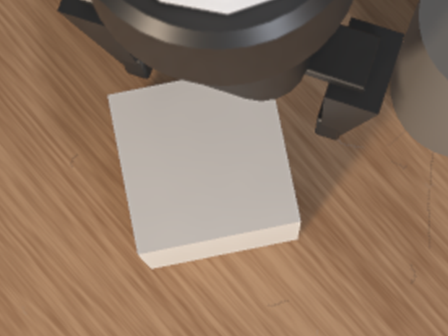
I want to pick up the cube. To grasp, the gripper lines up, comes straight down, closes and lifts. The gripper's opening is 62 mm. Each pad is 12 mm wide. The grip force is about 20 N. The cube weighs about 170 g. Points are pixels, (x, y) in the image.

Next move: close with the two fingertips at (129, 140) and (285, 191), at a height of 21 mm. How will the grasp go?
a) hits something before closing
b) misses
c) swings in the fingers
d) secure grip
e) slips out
a
